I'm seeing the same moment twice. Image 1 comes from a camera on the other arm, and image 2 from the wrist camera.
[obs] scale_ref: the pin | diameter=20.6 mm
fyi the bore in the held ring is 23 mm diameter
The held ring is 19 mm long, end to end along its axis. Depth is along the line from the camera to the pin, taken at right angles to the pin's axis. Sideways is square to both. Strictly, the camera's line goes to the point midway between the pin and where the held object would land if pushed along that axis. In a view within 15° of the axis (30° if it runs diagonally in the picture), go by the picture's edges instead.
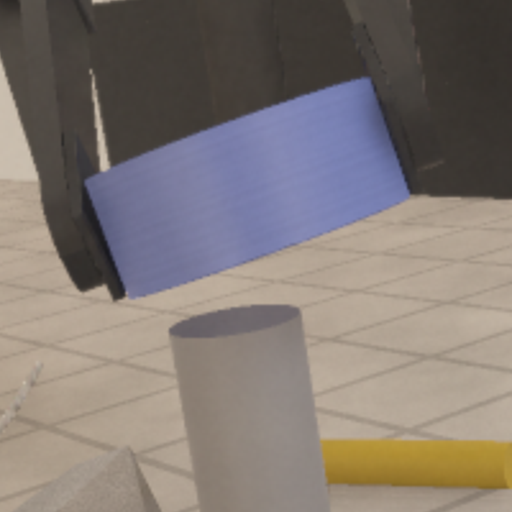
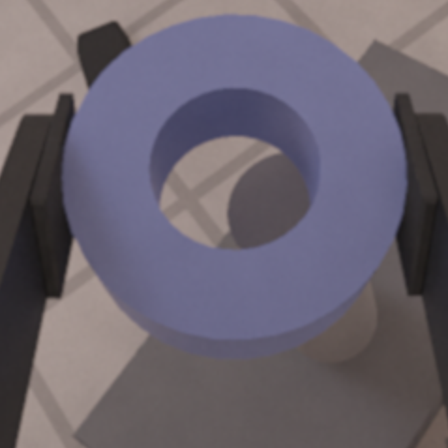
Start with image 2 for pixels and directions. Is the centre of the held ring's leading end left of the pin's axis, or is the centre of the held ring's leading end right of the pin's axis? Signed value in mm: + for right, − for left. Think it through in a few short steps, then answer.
Bottom at (235, 206), pin at (288, 207)
Gap along the axis ≈ 9.7 mm
Pushed straight on, it lands at (247, 230)
Its miss has a component of 46.9 px left
Scale that way ≈ 6.17 px/mm
Offset = 46.9 / 6.17 = 7.6 mm
Answer: -7.6
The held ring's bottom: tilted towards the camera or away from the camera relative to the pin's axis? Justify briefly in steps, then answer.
Bottom at (235, 206)
10 mm back along its center line: (235, 186)
If it were straight, that would be at (221, 179)
The difference has a component of 11.2 px towards the camera
At about 6.21 px/mm, that's 11.2 / 6.21 = 1.8 mm
Its top leans asin(1.8 / 10) = 10° that way, so its bottom points away from the camera
Answer: Away
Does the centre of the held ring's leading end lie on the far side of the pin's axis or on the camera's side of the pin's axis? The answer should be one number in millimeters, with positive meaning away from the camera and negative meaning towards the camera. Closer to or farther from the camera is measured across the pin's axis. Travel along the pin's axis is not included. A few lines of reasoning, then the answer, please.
Image 2: bottom at (235, 206), pin at (288, 207)
Image 1: bottom at (269, 248), pin at (234, 320)
Let g be the gap along the axis, d the offset away from image 2's camera, and s the offset to the right in image 2
s ≈ -7.6 mm
In image 2 it looks 3.1 mm out along the axis: 0.42 g + 0.91 d + 0.06 s = 3.1
In image 1 it looks 10.1 mm out along the axis: 0.98 g - 0.19 d - 0.06 s = 10.1
Solving: g = 9.7 mm, d = -0.6 mm
Answer: -0.6
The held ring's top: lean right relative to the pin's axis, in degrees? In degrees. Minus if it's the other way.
8
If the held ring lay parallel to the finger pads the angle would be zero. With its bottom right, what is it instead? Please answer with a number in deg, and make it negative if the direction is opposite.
0
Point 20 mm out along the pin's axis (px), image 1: (213, 190)
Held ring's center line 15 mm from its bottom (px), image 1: (235, 154)
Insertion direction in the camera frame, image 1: [0.14, 0.95, 0.28]
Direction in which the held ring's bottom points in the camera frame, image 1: [0.34, 0.93, 0.16]
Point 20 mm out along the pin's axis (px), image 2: (268, 153)
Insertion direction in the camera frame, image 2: [0.17, 0.45, 0.88]
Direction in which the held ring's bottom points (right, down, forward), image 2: [-0.03, 0.35, 0.93]
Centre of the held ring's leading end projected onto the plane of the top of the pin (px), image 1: (279, 309)
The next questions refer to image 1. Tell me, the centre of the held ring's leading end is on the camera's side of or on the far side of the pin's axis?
Far side
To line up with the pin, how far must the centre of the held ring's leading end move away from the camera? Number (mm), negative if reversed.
-3.0
